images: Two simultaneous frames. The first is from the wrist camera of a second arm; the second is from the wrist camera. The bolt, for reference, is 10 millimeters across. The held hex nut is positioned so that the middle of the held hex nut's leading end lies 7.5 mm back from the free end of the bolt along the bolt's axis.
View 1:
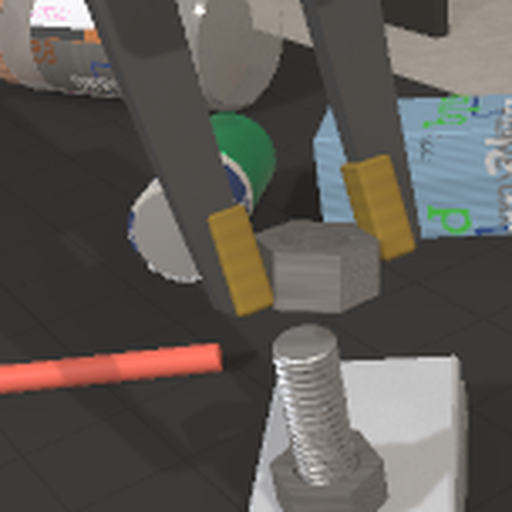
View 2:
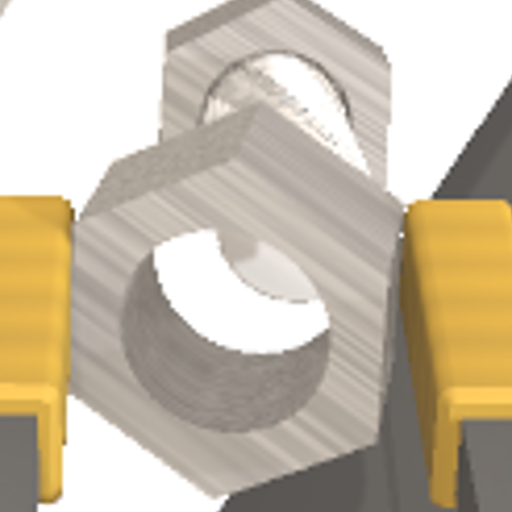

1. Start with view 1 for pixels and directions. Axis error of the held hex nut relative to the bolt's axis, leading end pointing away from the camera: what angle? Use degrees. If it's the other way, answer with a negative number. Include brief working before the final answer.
Leading end at [315, 293]
10 mm back along its center line: [315, 227]
If it were straight, that would be at [306, 234]
The difference has a component of 6.9 px away from the camera
At about 3.41 px/mm, that's 6.9 / 3.41 = 2.0 mm
Its tail end leans asin(2.0 / 10) = 12° that way, so its leading end points toward the camera
Answer: -12
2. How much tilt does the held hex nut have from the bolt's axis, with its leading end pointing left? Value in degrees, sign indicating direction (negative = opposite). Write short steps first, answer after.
Leading end at [315, 293]
10 mm back along its center line: [315, 227]
If it were straight, that would be at [306, 234]
The difference has a component of 10.3 px right
At about 7.02 px/mm, that's 10.3 / 7.02 = 1.5 mm
Its tail end leans asin(1.5 / 10) = 9° that way, so its leading end points left
Answer: 9
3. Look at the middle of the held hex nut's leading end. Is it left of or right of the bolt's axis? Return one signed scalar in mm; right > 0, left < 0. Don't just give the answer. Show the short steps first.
Leading end at [315, 293], bolt at [303, 342]
Gap along the axis ≈ 7.5 mm
Pushed straight on, it lands at [322, 335]
Its miss has a component of 19.4 px right
Scale that way ≈ 6.71 px/mm
Offset = 19.4 / 6.71 = 2.9 mm
Answer: 2.9
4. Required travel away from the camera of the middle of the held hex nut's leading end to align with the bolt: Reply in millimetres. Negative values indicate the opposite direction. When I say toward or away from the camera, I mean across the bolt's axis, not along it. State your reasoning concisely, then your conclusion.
View 1: leading end at [315, 293], bolt at [303, 342]
View 2: leading end at [252, 259], bolt at [298, 223]
Let g be the gap along the axis, d the offset away from view 1's camera, and s the offset to the right in view 1
s ≈ 2.9 mm
In view 1 it looks 6.7 mm out along the axis: 0.83 g + 0.56 d - 0.01 s = 6.7
In view 2 it looks 1.3 mm out along the axis: 0.29 g + 0.78 d - 0.55 s = 1.3
Solving: g = 7.5 mm, d = 0.9 mm
Answer: -0.9
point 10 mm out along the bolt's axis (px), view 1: [294, 285]
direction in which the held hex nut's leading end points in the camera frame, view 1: [-0.06, 0.93, 0.37]
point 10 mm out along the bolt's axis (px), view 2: [311, 277]
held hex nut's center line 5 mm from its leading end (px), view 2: [235, 301]
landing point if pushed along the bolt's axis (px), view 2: [246, 219]
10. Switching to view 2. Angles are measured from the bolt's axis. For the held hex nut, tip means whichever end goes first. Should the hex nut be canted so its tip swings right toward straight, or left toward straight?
Left
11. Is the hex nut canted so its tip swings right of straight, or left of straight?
Right
